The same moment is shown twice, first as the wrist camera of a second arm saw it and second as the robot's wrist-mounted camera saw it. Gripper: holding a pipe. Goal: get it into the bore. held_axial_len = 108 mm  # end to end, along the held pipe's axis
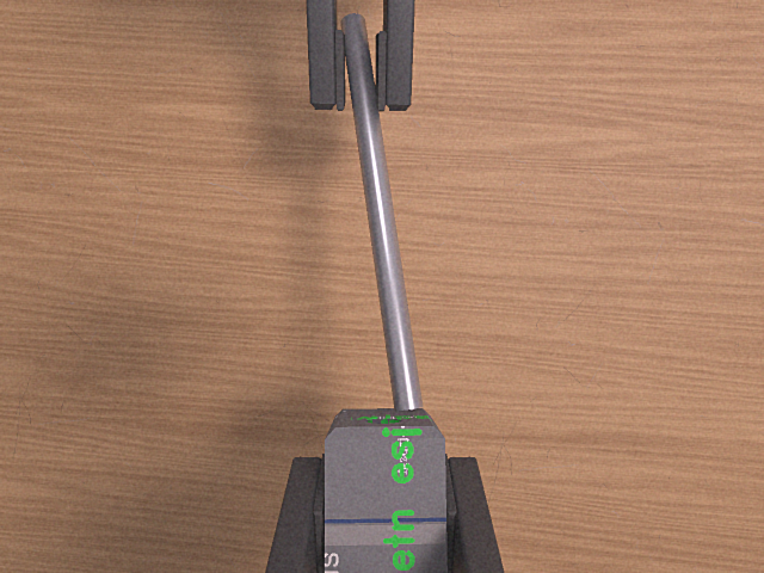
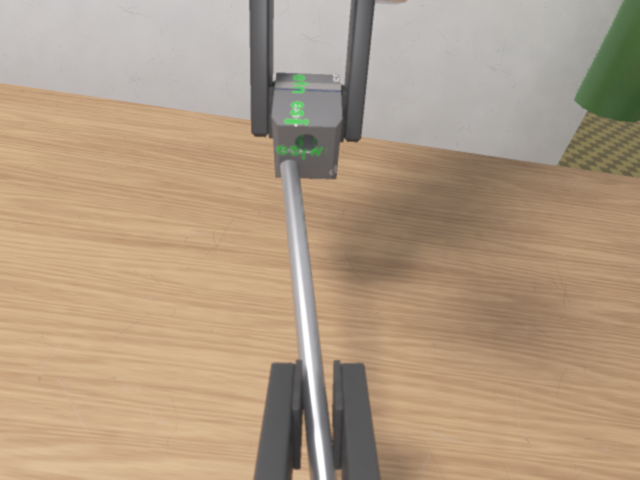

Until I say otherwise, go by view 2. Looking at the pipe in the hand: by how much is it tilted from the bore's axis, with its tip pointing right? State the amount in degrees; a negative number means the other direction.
-7
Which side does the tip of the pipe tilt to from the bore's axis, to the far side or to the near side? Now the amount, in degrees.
7° to the near side
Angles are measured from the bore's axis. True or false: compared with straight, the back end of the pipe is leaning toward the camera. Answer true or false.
false
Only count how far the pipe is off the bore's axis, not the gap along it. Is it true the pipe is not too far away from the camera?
No
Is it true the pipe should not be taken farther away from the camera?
Yes
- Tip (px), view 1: [408, 409]
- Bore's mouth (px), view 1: [383, 420]
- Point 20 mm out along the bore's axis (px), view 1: [383, 330]
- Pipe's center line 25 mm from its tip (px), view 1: [394, 308]
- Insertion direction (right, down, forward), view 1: [0.01, 1.00, -0.07]
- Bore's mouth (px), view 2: [306, 143]
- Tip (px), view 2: [289, 166]
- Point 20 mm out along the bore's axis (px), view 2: [305, 183]
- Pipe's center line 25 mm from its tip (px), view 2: [295, 221]
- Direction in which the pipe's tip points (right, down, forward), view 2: [-0.12, -0.87, 0.48]
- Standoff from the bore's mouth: 0.8 mm
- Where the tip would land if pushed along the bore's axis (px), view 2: [289, 164]
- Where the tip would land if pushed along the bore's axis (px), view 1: [408, 412]
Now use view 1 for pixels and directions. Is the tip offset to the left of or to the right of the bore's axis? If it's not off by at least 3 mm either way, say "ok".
Right
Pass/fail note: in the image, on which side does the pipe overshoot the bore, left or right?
Right
